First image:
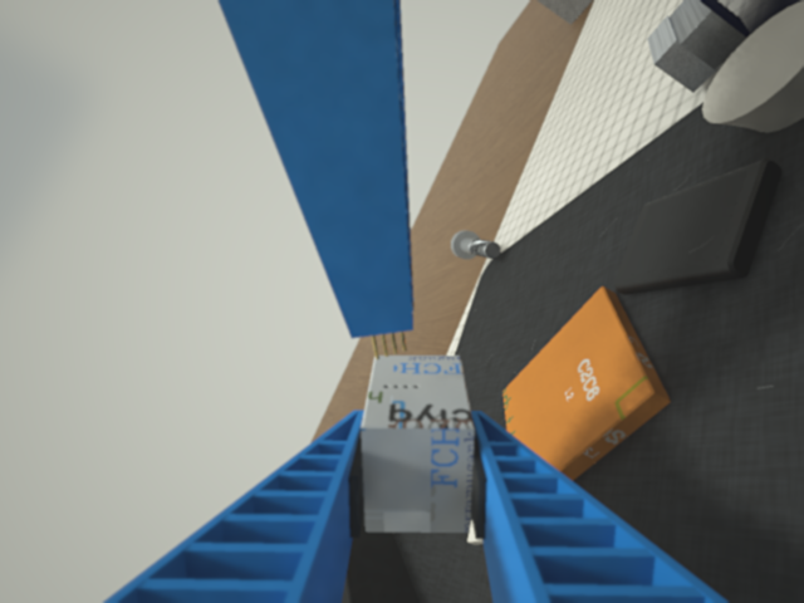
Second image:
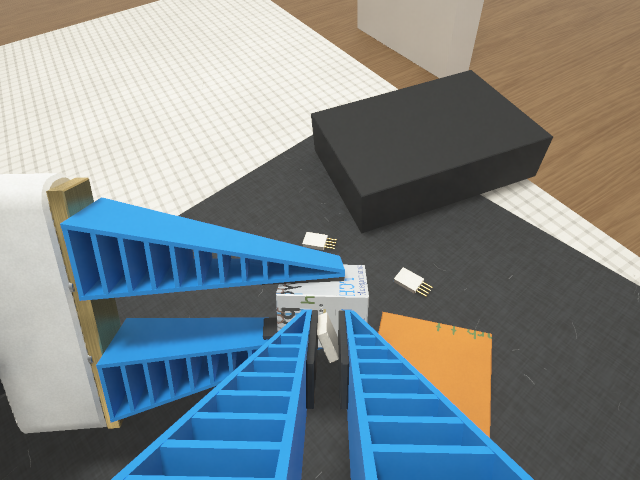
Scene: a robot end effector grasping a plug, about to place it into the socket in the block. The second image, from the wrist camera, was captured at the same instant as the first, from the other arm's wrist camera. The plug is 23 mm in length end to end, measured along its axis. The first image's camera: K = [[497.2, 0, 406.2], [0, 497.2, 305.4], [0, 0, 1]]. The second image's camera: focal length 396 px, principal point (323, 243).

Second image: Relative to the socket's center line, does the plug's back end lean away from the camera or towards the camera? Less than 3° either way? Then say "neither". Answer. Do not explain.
towards

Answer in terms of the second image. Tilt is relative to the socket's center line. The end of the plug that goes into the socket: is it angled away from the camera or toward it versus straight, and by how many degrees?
Away from the camera, 8°

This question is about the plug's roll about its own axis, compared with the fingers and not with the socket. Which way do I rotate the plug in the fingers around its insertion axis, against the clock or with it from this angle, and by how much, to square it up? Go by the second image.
With the clock, 23°

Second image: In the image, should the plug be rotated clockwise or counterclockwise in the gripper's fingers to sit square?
clockwise

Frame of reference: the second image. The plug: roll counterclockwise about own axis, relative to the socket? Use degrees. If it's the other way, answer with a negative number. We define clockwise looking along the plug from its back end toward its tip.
23

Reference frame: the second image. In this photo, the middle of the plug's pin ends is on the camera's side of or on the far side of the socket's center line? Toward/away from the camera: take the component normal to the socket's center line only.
camera's side

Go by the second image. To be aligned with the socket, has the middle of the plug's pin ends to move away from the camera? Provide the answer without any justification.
yes
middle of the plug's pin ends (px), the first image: (391, 354)
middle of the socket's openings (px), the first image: (401, 386)
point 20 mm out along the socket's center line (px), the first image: (400, 313)
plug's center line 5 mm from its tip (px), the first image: (388, 336)
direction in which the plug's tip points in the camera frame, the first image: [0.15, 0.94, 0.31]
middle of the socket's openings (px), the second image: (321, 313)
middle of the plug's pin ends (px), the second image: (328, 318)
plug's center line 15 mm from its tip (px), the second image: (328, 336)
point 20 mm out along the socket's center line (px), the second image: (318, 343)
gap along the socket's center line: 7.5 mm
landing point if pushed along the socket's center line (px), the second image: (329, 308)
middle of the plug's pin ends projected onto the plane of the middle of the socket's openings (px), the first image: (391, 380)
